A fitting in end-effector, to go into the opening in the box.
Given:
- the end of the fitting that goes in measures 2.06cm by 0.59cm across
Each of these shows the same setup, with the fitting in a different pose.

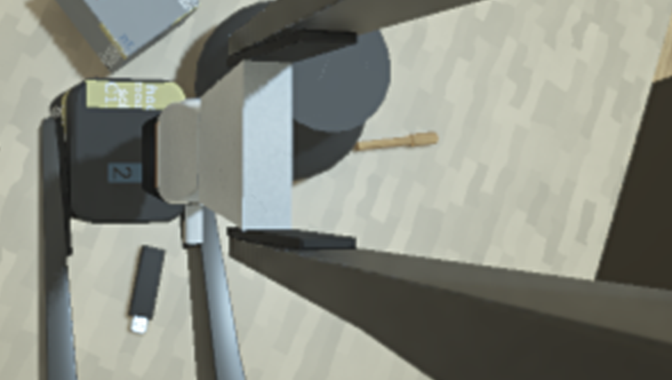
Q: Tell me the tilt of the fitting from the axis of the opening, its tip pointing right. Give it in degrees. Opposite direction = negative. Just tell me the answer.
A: 0
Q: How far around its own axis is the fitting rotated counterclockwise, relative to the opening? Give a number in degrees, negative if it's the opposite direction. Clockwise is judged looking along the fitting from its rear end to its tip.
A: 0
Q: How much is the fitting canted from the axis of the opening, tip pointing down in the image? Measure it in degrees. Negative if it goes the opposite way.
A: 0
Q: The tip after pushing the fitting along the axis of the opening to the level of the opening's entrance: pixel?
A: (153,156)

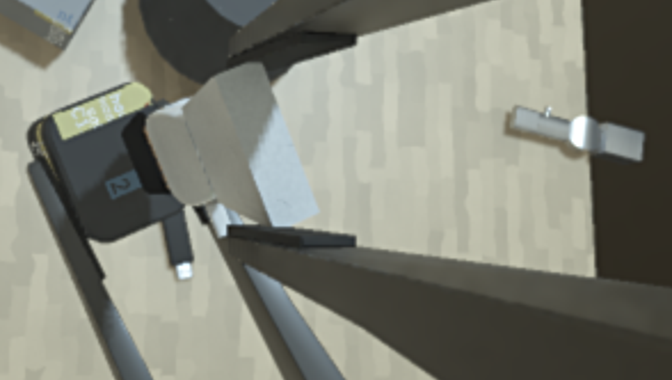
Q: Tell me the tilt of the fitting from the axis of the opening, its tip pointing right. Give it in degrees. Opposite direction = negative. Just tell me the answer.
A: 0
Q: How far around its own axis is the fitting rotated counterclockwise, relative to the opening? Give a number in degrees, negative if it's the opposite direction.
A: 0
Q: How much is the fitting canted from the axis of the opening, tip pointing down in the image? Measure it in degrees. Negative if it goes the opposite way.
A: 0
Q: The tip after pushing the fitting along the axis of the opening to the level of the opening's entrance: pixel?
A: (148,155)

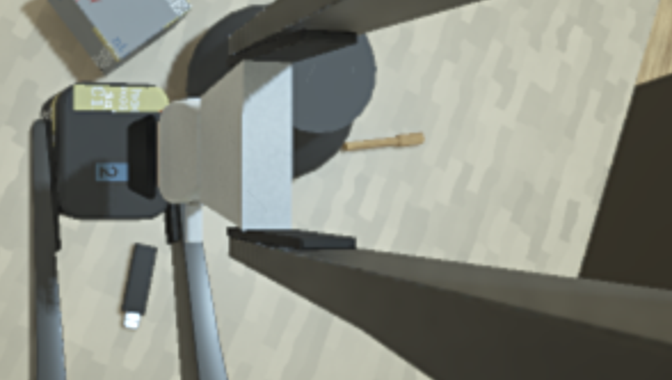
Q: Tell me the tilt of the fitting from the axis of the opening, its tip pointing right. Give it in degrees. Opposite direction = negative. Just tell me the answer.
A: 0
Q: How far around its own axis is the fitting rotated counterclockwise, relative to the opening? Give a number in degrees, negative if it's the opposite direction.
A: 0
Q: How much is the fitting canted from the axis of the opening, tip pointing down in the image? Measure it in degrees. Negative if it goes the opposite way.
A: 0
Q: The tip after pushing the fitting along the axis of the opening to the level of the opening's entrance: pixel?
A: (141,156)

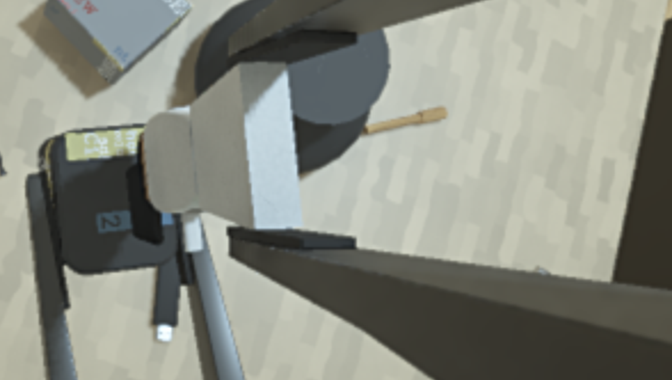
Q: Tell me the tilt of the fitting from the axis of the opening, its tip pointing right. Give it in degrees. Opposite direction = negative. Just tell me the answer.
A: -5
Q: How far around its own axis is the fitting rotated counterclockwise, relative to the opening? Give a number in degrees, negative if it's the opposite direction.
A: -1
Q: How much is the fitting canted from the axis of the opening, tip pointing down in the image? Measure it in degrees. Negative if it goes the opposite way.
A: +3
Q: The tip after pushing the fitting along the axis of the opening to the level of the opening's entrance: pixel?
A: (139,167)

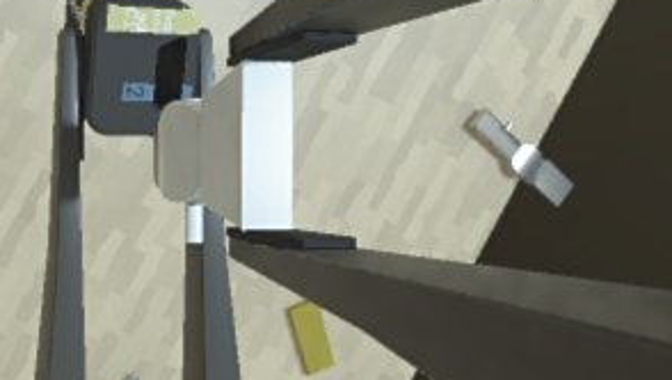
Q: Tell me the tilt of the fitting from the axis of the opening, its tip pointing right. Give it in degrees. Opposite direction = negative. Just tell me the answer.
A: -1
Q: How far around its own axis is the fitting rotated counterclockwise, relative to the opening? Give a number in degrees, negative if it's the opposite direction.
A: 0
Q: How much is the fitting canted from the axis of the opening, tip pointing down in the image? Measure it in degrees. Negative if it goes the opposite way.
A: +20
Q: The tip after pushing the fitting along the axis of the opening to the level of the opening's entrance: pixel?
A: (136,122)

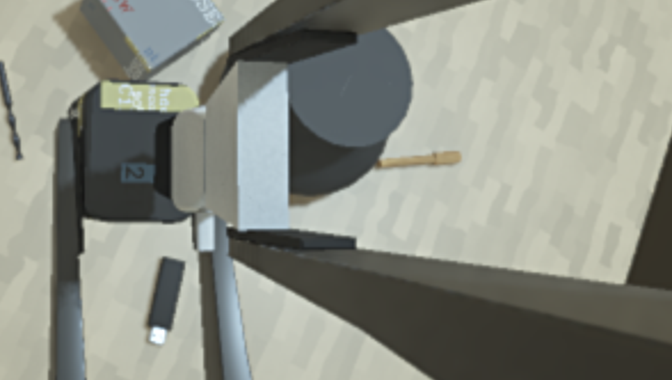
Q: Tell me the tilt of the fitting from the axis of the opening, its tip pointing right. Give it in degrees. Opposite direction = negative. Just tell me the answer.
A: +2
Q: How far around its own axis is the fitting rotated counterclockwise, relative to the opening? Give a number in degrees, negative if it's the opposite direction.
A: +2
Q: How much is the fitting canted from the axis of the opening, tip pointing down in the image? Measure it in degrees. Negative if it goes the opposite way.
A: +1
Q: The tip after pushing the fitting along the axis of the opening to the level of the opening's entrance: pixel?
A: (168,168)

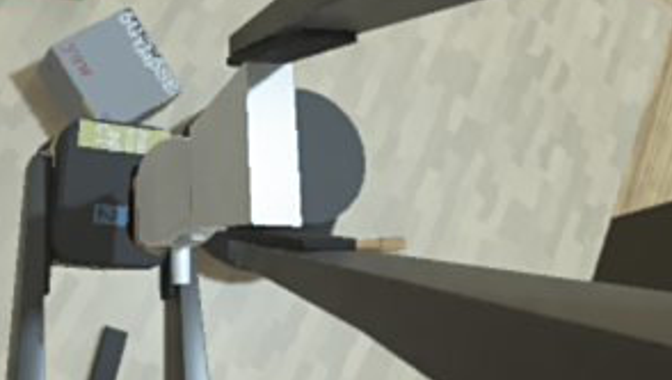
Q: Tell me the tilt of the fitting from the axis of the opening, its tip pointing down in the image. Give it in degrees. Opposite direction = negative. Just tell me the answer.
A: +6
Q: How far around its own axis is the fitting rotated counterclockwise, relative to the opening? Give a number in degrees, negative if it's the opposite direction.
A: +4
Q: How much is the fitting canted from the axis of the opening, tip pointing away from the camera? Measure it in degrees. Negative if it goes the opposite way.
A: -5
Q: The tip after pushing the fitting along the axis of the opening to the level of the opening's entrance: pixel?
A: (126,218)

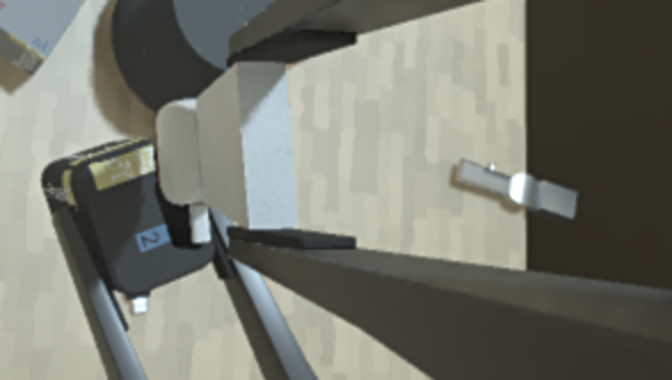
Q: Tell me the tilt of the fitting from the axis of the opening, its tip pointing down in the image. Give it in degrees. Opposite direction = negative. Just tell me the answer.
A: 0
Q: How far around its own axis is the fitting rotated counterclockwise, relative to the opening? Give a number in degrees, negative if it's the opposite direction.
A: -14
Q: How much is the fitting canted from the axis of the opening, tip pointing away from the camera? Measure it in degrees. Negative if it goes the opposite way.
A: +6
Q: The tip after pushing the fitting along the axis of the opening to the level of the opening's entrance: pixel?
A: (147,155)
